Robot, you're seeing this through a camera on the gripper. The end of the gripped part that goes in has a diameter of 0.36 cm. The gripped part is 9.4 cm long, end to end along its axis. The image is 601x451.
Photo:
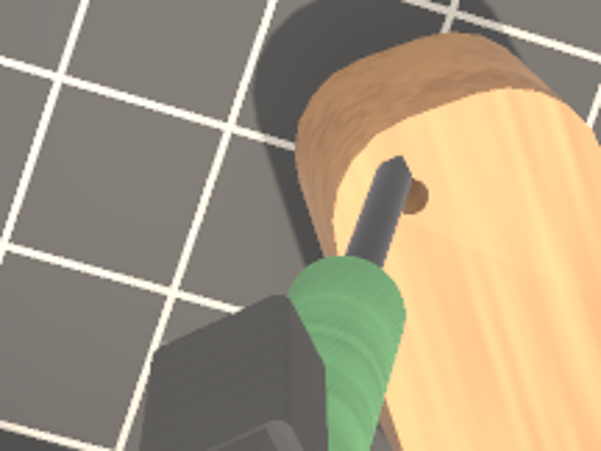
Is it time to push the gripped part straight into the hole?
No. Swing the gripped part's tail end 18° to the right and 4° toward the top of the picture, pivoting on its tip. Shift the gripped part 0.0032 m to the right and 0.0073 m toward the bottom of the picture. Then slide it straight in.
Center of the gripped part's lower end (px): (400, 157)
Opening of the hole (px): (410, 196)
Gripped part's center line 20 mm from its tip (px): (372, 235)
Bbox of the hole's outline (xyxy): [392, 178, 428, 214]
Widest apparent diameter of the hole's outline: 37 px
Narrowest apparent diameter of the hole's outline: 35 px
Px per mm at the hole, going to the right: 9.5
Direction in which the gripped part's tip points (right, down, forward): [0.16, -0.22, 0.96]
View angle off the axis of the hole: 21°
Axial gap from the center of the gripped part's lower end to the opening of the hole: 0.0103 m
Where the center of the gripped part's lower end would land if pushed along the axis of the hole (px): (380, 129)
